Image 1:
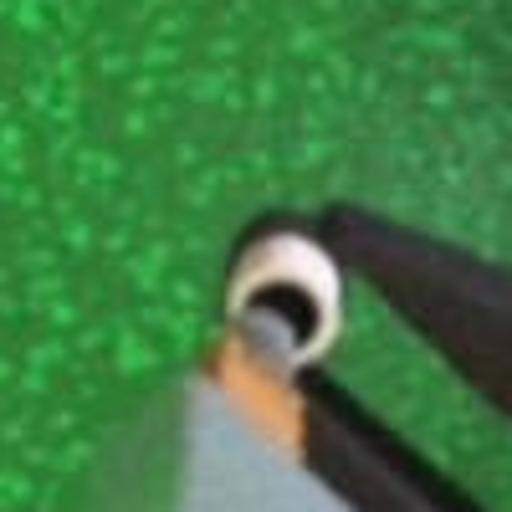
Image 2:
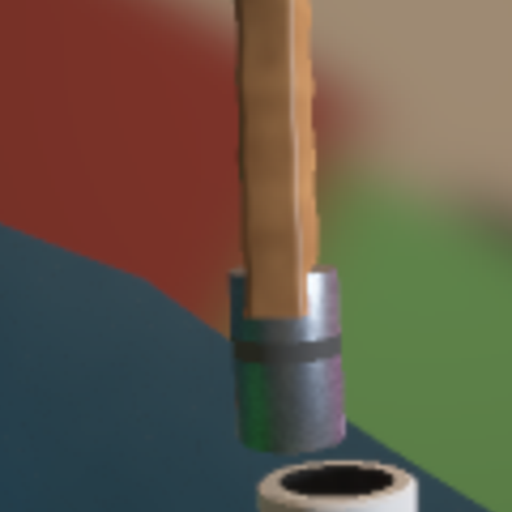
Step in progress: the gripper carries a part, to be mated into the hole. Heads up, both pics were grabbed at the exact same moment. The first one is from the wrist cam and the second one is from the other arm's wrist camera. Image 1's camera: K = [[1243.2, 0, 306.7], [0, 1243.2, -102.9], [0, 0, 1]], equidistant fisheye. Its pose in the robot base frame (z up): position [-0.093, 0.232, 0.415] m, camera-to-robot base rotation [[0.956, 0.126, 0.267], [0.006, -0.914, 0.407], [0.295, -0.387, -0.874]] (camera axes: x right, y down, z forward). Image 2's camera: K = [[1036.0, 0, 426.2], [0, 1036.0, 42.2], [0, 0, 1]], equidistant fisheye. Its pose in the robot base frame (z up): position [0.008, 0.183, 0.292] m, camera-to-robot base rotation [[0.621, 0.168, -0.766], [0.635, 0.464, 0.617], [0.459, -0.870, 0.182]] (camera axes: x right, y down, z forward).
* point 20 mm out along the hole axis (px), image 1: (275, 377)
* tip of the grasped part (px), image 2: (291, 438)
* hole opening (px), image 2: (336, 480)
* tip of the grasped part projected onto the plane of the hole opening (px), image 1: (255, 333)
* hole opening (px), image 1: (281, 317)
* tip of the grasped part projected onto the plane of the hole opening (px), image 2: (293, 478)
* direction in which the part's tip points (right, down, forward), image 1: [0.00, -0.02, 1.00]
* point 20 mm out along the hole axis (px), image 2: (329, 245)

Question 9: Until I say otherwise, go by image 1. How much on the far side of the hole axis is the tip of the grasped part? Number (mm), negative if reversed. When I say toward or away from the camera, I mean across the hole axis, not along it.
+2.5

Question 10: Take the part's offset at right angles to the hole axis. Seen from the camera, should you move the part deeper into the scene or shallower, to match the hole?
Shallower
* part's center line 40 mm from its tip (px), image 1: (236, 509)
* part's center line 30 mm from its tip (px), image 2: (276, 81)
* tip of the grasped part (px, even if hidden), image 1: (253, 342)
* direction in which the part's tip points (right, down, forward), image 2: [0.04, 0.99, -0.09]
